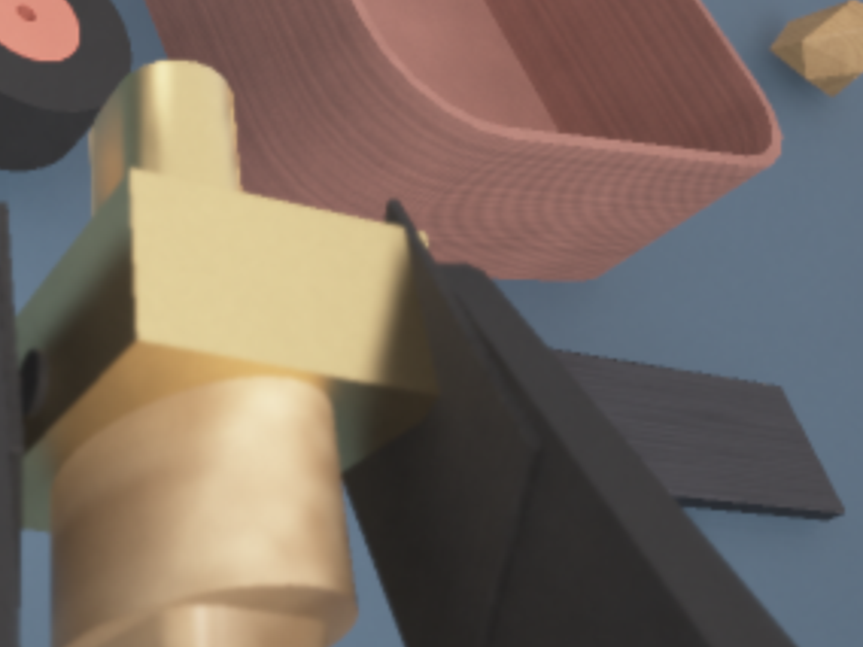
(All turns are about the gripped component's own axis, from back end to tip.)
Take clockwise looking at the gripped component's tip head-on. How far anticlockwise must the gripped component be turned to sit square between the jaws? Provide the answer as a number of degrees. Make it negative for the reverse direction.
-18
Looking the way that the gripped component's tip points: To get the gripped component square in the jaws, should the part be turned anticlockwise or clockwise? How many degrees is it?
anticlockwise, 18°
